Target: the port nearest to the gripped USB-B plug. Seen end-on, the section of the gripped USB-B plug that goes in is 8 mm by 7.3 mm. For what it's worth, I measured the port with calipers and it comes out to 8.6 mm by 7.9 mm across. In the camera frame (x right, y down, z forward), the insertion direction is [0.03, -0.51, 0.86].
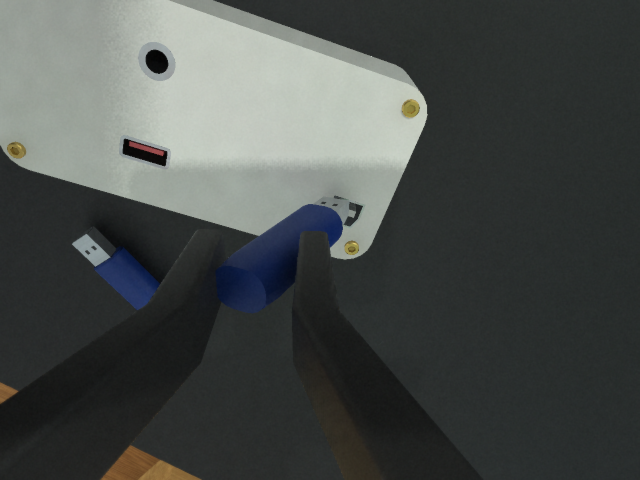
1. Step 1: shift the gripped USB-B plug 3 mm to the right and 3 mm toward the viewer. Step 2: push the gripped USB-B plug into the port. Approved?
No. That move goes the wrong way. Swing the gripped USB-B plug's back end 22° to the right and 9° away from the viewer, pivoting on its tip. Turn it 17° clockwise, as seen from its back end. Shift the gripped USB-B plug 3 mm to the right and 3 mm away from the viewer. Then guide it straight in.
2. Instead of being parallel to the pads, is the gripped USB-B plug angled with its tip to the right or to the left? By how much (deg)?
Right, 22°
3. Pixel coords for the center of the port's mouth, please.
(345, 212)
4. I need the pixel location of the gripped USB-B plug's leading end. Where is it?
(336, 210)
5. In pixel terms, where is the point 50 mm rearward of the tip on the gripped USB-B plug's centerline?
(244, 285)
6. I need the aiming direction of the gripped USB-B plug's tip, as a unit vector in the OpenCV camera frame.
[0.40, -0.36, 0.85]
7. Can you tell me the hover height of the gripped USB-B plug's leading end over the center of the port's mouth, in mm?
3 mm
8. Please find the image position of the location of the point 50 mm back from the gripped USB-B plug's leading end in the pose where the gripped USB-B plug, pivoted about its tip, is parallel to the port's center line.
(337, 324)
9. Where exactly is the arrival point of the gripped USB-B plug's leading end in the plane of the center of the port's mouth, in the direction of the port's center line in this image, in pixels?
(336, 205)
